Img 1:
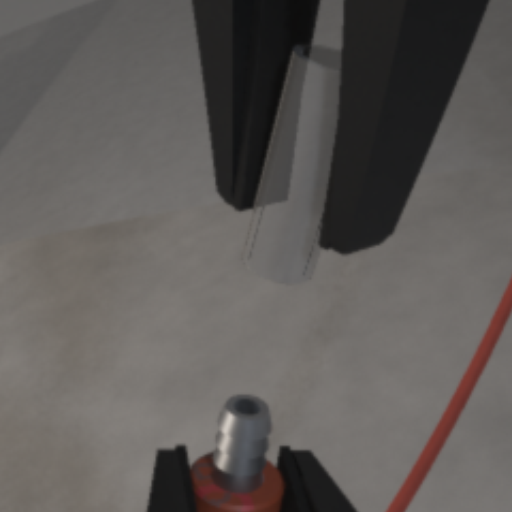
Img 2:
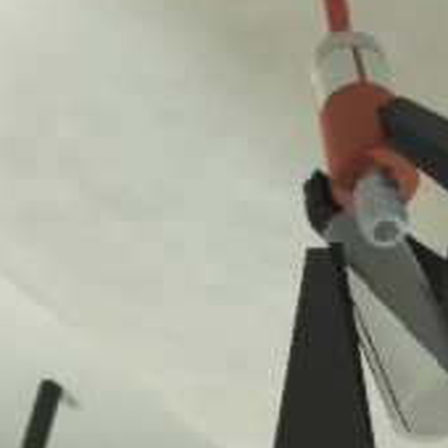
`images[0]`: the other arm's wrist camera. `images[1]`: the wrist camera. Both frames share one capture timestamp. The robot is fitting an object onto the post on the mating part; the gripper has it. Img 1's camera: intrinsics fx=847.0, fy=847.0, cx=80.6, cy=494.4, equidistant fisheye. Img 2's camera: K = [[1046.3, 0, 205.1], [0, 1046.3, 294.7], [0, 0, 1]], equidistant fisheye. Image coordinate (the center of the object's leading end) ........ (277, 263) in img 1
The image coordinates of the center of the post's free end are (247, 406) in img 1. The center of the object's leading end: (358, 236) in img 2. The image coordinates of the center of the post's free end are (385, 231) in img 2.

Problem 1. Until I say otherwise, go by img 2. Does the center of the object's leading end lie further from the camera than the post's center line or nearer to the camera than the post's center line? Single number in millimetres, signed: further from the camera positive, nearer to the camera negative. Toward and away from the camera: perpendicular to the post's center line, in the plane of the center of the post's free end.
-13
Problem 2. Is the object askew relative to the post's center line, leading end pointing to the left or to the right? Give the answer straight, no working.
left
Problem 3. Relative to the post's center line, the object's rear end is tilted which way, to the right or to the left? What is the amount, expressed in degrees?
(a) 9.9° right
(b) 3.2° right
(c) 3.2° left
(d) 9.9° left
a
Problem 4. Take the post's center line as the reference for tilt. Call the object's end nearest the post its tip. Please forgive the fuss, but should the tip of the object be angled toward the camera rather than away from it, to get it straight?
No
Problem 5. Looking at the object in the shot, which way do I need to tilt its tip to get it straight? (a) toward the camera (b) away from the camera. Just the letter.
b
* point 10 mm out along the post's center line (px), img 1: (255, 348)
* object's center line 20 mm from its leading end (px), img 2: (403, 334)
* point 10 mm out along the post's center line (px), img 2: (394, 271)
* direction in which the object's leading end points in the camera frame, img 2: [-0.18, -0.65, 0.74]
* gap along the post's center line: 17 mm
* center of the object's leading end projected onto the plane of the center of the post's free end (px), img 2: (345, 167)
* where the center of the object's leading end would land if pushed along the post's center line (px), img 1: (264, 360)
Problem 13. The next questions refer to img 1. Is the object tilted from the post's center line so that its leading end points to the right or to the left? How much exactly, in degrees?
7.8° left
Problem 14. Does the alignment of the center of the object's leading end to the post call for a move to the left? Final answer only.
yes
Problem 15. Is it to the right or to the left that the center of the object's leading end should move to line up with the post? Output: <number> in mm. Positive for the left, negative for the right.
2
